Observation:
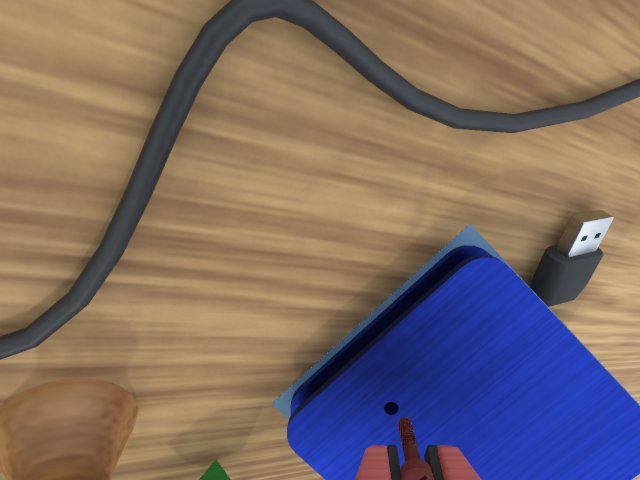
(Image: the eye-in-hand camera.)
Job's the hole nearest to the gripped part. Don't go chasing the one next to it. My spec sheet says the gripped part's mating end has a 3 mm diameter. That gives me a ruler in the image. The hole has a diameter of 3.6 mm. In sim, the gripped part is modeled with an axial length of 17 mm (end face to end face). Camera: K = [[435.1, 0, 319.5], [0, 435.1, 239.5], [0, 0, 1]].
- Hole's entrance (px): [391, 408]
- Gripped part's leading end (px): [404, 422]
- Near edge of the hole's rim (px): [389, 401]
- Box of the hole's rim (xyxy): [384, 401, 398, 414]
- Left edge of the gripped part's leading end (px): [397, 424]
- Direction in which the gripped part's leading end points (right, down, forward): [0.05, -0.20, 0.98]
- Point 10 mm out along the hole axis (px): [397, 434]
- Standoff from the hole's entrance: 13.0 mm
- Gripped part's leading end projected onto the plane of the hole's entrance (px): [395, 390]
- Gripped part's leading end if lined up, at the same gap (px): [399, 443]
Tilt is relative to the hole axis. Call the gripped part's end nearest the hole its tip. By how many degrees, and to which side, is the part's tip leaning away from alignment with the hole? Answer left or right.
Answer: 1.8 degrees, right
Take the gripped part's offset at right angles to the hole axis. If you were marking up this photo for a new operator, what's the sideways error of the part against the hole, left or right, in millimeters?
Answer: Right, 2.1 mm
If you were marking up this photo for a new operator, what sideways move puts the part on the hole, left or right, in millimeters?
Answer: Left, 2.1 mm
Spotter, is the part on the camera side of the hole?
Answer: Yes
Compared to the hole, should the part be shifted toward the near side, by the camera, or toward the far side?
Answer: Toward the far side, 4.5 mm.
